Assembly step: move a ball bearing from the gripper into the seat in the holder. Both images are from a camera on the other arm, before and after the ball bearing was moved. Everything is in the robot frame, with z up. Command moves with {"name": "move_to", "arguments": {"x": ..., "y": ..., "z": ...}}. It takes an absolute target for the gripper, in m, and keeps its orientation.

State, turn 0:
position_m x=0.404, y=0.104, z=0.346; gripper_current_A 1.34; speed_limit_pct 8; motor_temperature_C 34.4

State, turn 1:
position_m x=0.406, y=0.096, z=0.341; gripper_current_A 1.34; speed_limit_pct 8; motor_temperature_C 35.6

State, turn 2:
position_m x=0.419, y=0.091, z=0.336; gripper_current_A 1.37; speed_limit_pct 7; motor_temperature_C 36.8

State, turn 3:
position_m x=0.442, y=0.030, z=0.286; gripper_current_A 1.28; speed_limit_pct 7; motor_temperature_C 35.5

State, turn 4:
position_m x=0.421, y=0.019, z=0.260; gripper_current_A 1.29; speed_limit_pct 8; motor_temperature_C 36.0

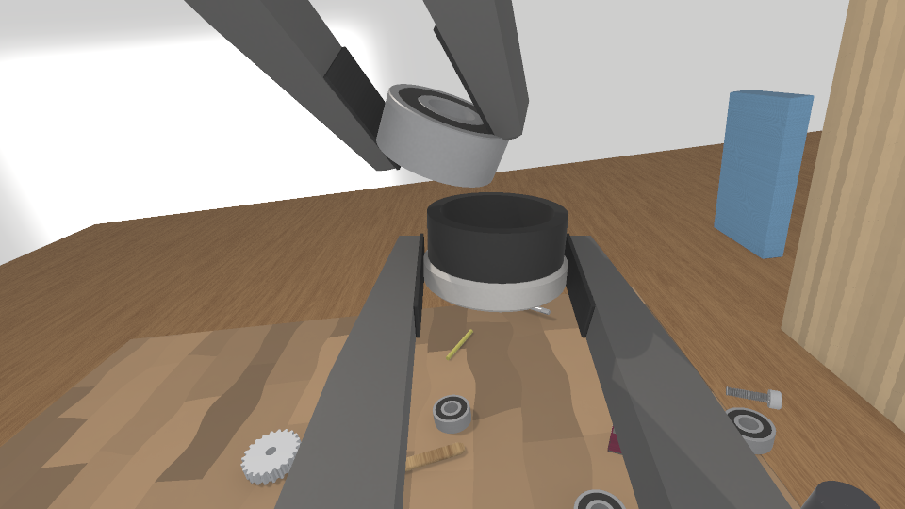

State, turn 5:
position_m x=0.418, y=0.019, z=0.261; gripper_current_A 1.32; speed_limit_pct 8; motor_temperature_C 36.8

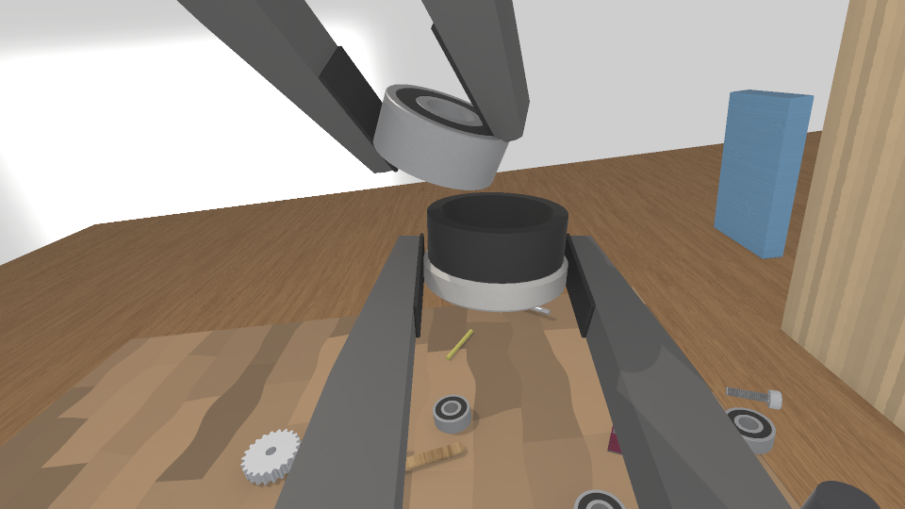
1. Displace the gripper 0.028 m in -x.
{"name": "move_to", "arguments": {"x": 0.390, "y": 0.019, "z": 0.261}}
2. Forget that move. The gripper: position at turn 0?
x=0.404, y=0.104, z=0.346
